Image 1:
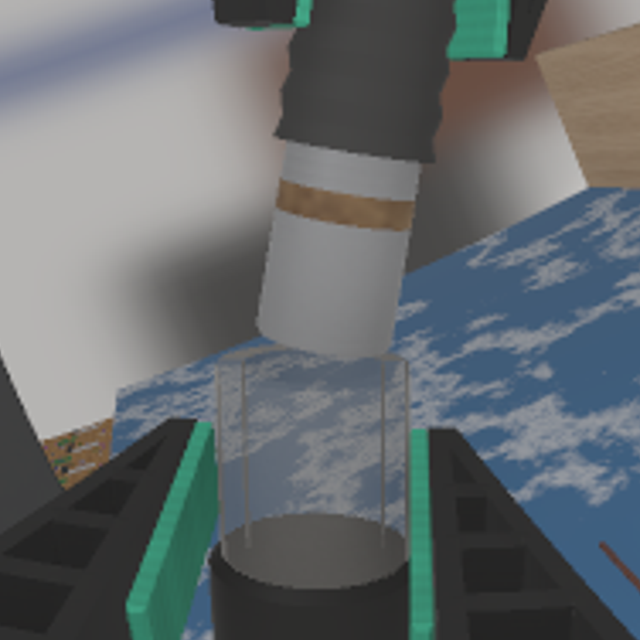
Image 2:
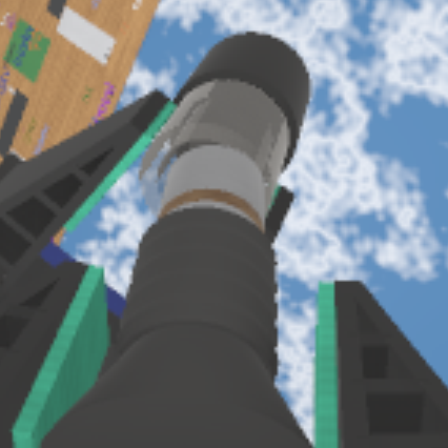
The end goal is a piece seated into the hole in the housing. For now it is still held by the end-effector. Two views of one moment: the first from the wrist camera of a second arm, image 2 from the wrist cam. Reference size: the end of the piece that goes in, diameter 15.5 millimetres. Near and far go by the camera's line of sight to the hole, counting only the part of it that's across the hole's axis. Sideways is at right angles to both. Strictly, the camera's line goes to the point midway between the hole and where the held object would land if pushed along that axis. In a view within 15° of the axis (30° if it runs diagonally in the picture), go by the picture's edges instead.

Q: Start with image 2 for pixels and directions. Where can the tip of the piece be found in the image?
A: x=215, y=185
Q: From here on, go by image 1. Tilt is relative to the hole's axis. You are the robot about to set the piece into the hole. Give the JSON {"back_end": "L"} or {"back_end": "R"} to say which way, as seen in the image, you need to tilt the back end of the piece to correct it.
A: {"back_end": "L"}
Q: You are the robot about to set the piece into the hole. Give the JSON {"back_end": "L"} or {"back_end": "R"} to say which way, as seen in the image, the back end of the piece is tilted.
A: {"back_end": "R"}
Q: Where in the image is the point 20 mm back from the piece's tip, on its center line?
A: x=350, y=171
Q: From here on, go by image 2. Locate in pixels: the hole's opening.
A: x=205, y=184
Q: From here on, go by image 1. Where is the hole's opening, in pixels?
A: x=312, y=365
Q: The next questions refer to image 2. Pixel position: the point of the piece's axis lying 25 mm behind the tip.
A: x=205, y=274
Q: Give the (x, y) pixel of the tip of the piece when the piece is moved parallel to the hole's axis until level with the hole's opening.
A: x=218, y=179
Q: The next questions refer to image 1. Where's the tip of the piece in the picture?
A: x=323, y=339
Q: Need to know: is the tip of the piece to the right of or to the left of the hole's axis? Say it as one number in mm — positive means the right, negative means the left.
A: +1.2
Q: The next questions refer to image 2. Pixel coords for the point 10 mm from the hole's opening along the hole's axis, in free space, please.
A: x=192, y=210
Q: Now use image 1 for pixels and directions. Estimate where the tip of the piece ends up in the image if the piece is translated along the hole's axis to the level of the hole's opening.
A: x=323, y=360
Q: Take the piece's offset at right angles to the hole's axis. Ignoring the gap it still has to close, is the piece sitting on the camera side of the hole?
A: No
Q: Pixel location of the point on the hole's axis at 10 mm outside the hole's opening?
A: x=312, y=280
